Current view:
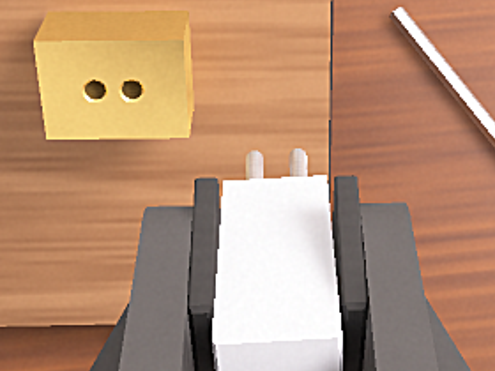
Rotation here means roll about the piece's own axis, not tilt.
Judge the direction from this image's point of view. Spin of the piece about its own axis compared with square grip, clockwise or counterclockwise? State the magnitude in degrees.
counterclockwise, 2.8°
